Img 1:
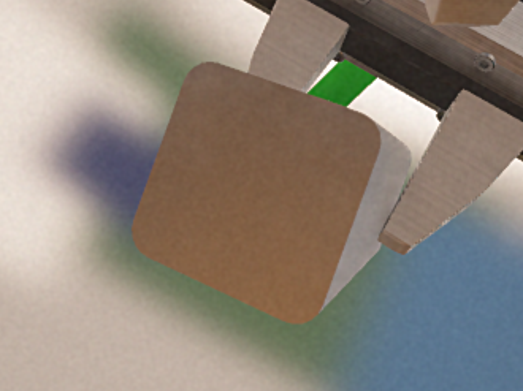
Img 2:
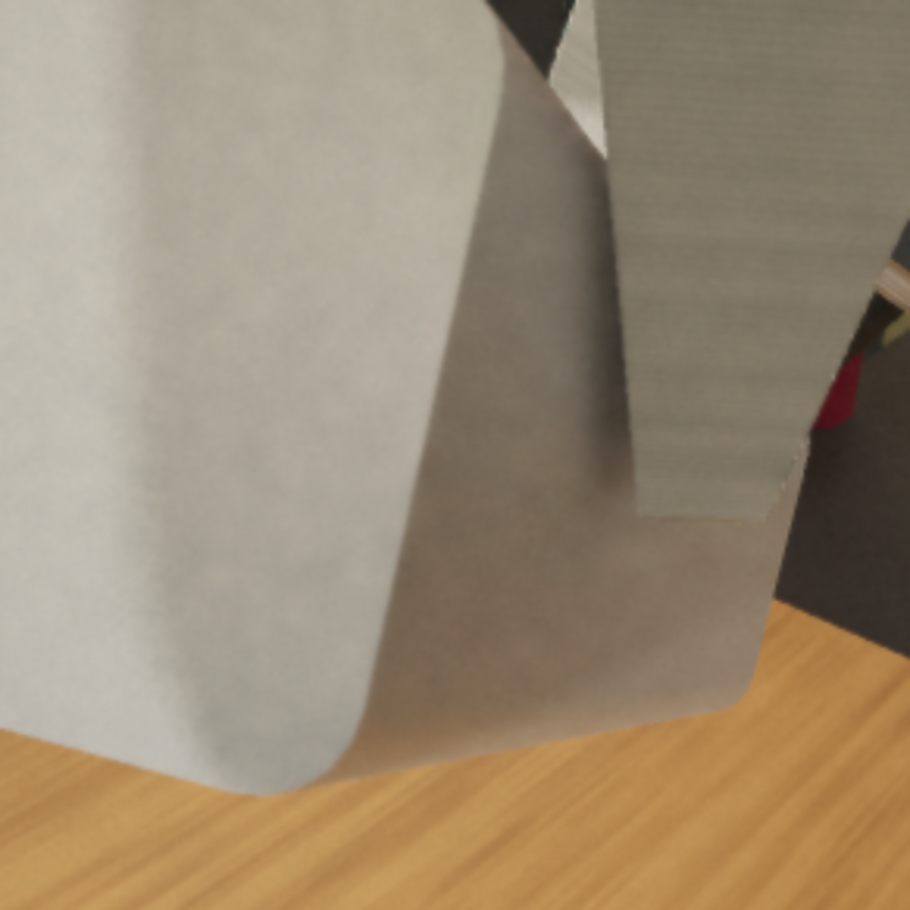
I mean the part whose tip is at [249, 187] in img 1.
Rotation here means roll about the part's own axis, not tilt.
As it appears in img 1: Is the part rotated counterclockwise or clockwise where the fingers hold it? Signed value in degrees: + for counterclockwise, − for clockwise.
+11
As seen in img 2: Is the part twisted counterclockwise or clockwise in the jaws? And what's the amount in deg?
Clockwise, 11°
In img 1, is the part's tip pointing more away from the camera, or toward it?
Toward
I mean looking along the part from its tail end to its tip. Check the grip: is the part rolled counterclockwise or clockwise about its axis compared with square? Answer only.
Clockwise
